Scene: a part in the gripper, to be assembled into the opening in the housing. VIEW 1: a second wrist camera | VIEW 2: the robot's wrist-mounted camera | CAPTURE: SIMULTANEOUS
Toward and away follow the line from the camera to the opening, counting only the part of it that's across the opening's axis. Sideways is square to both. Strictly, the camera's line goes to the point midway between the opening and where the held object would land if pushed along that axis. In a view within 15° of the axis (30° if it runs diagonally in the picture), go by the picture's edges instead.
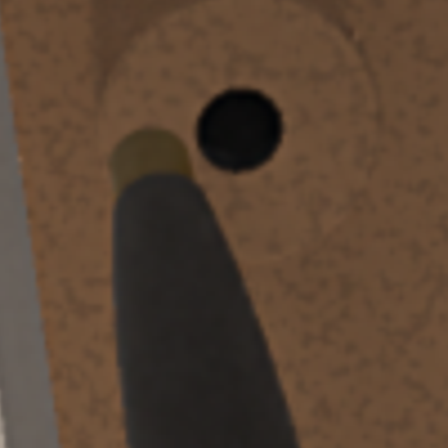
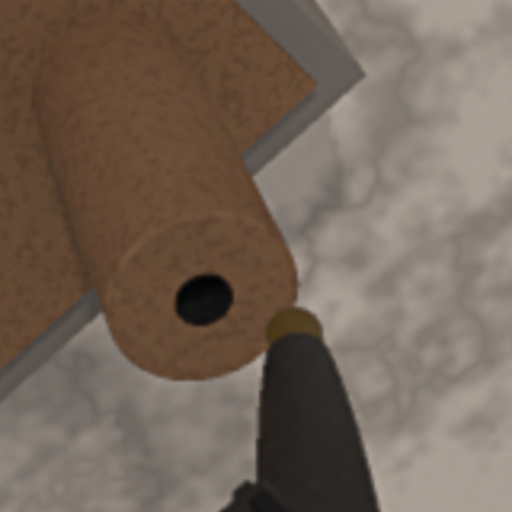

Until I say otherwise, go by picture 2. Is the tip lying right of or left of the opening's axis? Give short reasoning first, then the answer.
Tip at (294, 332), opening at (203, 300)
Gap along the axis ≈ 11.1 mm
Pushed straight in, it lands at (261, 265)
Its miss has a component of 66.8 px right
Scale that way ≈ 11.23 px/mm
Offset = 66.8 / 11.23 = 5.9 mm
Answer: Right
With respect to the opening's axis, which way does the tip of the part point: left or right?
Right
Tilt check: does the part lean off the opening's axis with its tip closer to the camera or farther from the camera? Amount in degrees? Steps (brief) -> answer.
If it were straight, the part would be seen about 36° from end-on
It's seen about 23° from end-on
Its back end leans 36 - 23 = 13° closer to the camera, so its tip points farther from the camera
Answer: 13° farther
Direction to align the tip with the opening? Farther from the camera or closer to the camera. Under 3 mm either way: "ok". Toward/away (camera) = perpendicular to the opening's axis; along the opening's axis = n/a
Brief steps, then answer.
Picture 2: tip at (294, 332), opening at (203, 300)
Picture 1: tip at (148, 162), opening at (239, 130)
Let g be the gap along the axis, d the offset away from picture 2's camera, and s the offset to the right in picture 2
s ≈ 5.9 mm
In picture 2 it looks 5.5 mm out along the axis: 0.57 g + 0.82 d - 0.02 s = 5.5
In picture 1 it looks 0.2 mm out along the axis: 0.21 g - 0.86 d - 0.47 s = 0.2
Solving: g = 11.0 mm, d = -0.8 mm
Answer: ok
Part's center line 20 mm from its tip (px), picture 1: (186, 333)
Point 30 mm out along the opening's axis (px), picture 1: (271, 245)
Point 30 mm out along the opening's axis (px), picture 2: (291, 504)
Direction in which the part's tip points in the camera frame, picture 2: [-0.02, -0.27, 0.96]
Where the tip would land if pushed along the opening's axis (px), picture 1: (143, 124)
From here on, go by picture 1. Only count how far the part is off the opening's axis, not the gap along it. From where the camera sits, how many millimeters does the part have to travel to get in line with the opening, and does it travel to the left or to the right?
6.0 mm, to the right
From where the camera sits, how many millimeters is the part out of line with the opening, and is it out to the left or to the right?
6.0 mm, to the left
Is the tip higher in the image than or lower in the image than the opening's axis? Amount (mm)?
0.2 mm higher
